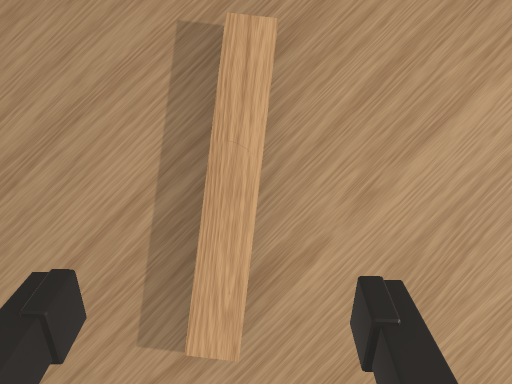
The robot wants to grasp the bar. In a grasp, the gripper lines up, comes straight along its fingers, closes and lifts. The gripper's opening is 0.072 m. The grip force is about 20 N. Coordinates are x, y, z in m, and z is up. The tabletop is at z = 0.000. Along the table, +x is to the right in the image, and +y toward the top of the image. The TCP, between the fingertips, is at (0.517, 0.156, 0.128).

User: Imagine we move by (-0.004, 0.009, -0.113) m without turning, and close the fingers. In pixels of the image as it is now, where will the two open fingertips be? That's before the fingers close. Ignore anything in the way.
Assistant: (165, 232) and (295, 235)

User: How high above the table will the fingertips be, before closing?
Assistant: 0.015 m

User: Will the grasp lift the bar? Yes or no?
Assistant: Yes
